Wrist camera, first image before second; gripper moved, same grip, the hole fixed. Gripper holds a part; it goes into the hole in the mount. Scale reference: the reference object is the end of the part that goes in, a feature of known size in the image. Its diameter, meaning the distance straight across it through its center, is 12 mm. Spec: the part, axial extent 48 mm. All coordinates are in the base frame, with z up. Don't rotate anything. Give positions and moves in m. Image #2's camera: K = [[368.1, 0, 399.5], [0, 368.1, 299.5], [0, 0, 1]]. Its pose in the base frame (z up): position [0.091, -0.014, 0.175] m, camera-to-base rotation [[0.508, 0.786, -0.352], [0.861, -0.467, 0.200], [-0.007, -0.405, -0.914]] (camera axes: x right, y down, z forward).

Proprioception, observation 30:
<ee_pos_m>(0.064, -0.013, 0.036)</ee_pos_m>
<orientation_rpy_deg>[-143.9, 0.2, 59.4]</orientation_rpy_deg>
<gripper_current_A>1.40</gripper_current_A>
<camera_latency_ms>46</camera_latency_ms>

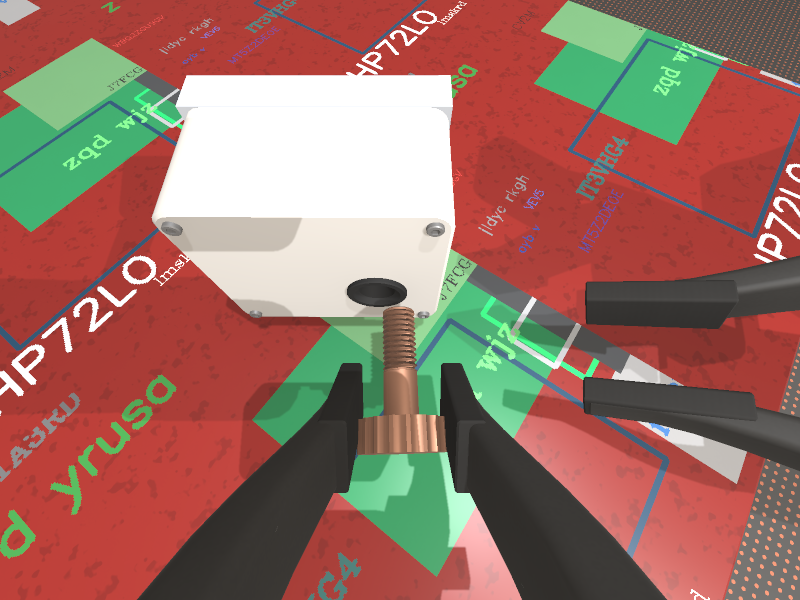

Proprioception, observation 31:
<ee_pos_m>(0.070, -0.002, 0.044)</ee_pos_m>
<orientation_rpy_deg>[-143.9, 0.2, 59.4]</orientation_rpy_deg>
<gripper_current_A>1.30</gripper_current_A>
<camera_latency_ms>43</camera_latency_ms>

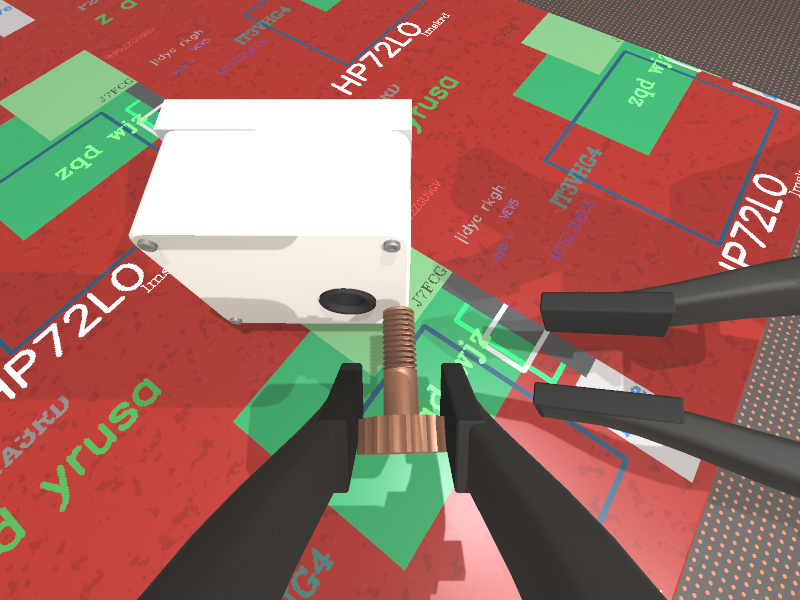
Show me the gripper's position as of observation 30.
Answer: (0.064, -0.013, 0.036)
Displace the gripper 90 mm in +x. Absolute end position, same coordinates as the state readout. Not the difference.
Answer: (0.160, -0.002, 0.044)
